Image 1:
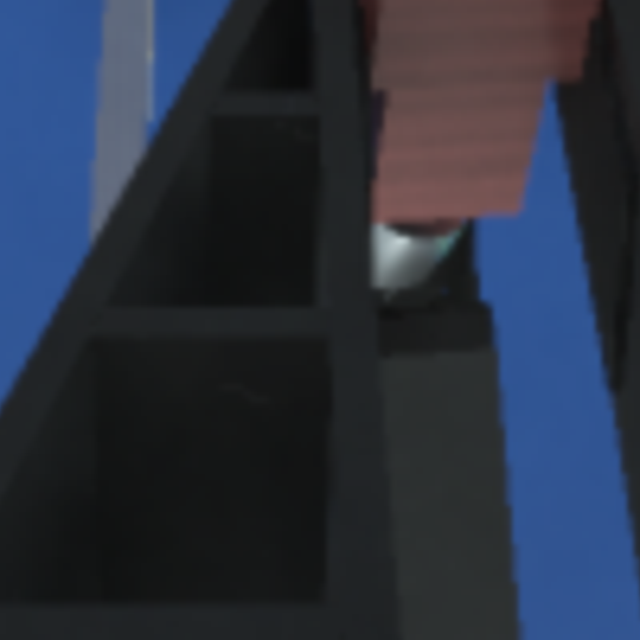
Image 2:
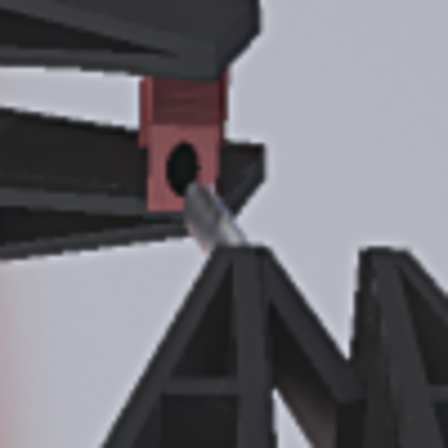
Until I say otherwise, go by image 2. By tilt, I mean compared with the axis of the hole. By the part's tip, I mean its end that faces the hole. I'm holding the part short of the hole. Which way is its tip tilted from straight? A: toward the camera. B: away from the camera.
A
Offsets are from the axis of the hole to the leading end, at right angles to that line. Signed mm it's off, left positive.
-1.6 mm
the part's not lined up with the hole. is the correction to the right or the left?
to the left
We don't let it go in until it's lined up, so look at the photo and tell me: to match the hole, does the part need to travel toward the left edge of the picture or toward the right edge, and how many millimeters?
Toward the left edge, 1.6 mm
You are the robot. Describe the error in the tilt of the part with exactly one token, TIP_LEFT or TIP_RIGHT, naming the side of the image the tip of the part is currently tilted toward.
TIP_LEFT
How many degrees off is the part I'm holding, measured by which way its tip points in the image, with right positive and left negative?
-19°
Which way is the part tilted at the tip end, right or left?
Left
